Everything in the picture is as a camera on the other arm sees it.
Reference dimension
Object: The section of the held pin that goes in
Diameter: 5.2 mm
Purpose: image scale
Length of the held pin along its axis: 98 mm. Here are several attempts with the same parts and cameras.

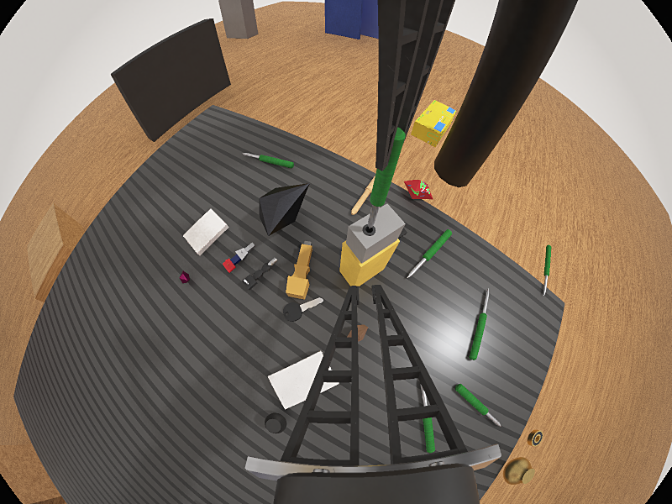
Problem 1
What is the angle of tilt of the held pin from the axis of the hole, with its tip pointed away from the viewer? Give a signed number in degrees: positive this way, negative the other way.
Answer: 0.0

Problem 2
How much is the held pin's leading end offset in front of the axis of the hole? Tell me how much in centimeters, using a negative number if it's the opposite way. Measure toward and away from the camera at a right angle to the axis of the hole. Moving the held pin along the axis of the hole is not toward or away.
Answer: 0.00

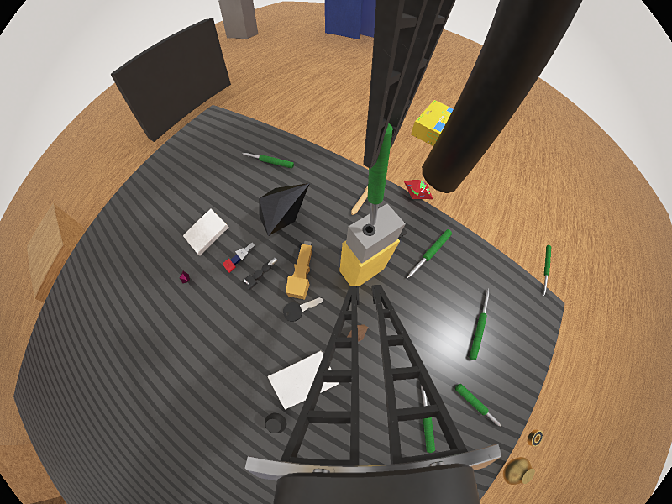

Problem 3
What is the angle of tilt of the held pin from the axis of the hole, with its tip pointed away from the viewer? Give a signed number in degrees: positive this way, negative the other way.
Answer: 2.9

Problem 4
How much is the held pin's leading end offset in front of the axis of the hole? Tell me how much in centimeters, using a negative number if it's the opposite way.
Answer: 0.06

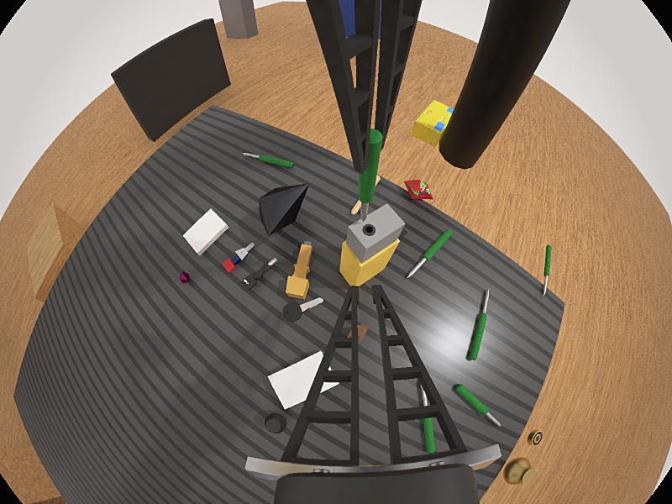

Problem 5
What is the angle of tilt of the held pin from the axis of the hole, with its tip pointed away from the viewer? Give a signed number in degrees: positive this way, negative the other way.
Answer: 6.3

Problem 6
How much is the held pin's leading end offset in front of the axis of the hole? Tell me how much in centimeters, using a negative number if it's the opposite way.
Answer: -0.52

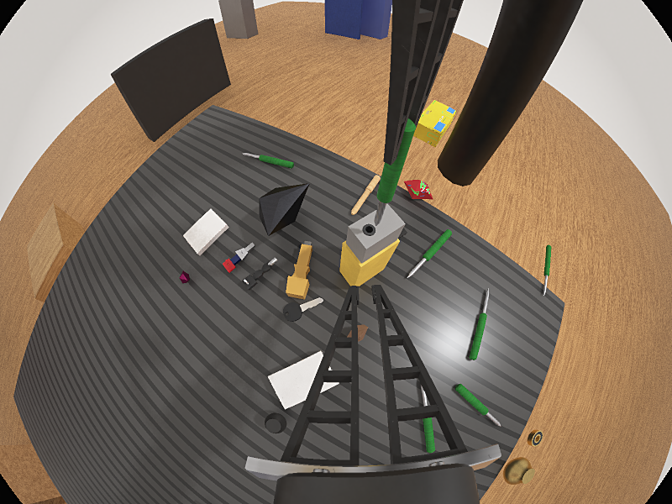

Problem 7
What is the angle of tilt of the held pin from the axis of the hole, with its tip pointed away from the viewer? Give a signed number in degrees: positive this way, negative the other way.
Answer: 1.3

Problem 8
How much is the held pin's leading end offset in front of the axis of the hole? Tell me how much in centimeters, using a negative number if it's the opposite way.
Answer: 0.12
